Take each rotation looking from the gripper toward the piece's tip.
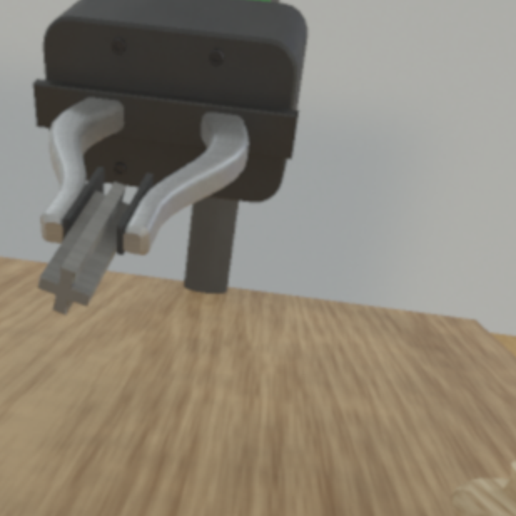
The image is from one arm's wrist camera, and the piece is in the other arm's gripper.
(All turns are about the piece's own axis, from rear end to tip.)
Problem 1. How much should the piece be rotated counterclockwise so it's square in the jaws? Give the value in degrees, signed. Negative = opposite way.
-14
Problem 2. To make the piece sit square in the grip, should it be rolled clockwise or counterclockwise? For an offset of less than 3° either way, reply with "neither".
Clockwise
